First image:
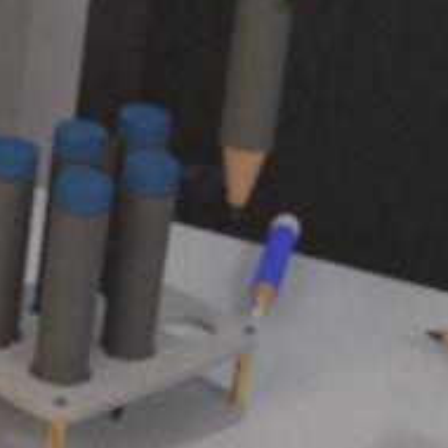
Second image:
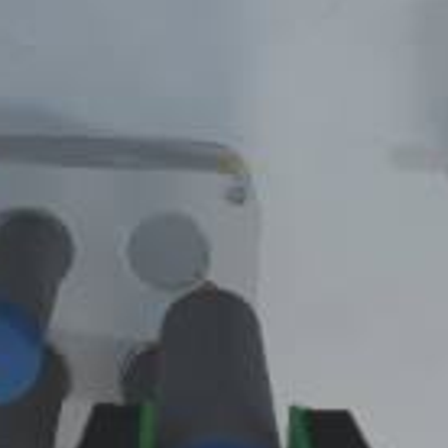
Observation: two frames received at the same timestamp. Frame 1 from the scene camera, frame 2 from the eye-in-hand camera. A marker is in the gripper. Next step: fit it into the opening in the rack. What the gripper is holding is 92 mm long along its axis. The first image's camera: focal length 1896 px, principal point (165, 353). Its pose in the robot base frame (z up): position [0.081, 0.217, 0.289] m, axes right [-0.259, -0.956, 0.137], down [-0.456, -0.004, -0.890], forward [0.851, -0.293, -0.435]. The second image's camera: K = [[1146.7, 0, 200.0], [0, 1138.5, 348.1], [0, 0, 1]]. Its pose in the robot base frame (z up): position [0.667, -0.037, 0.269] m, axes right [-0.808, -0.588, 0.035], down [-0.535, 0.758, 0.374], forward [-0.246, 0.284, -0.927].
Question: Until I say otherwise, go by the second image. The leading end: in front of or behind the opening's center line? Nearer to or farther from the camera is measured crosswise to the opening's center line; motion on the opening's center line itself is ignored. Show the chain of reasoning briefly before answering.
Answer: The second image: leading end at (207, 283), opening at (166, 254)
The first image: leading end at (234, 221), opening at (187, 324)
Let g be the gap along the axis, d the offset away from the second image's camera, and s the offset to the right in the second image
s ≈ 8.0 mm
In the second image it looks 5.8 mm out along the axis: 0.3 g + 0.95 d - 0.05 s = 5.8
In the first image it looks 35.6 mm out along the axis: 0.91 g - 0.36 d - 0.21 s = 35.6
Solving: g = 38.7 mm, d = -5.7 mm
Final answer: In front

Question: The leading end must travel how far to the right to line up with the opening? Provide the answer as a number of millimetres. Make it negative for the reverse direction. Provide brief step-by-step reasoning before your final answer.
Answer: Leading end at (207, 283), opening at (166, 254)
Gap along the axis ≈ 38.9 mm
Pushed straight in, it lands at (200, 227)
Its miss has a component of 35.9 px to the right
Scale that way ≈ 4.5 px/mm
Offset = 35.9 / 4.5 = 8.0 mm
Final answer: -8.0

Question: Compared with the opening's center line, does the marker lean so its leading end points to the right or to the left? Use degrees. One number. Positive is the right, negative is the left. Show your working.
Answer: Leading end at (207, 283)
50 mm back along its center line: (213, 391)
If it were straight, that would be at (220, 390)
The difference has a component of 7.2 px to the left
At about 6.68 px/mm, that's 7.2 / 6.68 = 1.1 mm
Its rear end leans asin(1.1 / 50) = 1° that way, so its leading end points to the right
Final answer: 1

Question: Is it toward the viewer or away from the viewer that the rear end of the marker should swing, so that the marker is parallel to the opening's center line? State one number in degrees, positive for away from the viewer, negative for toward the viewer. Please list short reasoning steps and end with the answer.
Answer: If it were straight, the marker would be seen about 19° from end-on
It's seen about 19° from end-on
Its rear end leans 19 - 19 = 0°
Final answer: 0
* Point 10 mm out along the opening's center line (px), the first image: (191, 297)
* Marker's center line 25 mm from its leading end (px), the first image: (244, 148)
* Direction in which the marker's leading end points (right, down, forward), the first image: [-0.12, 0.90, 0.43]
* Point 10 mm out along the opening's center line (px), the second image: (166, 268)
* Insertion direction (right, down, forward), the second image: [-0.03, -0.37, 0.93]
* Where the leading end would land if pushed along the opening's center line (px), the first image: (216, 328)
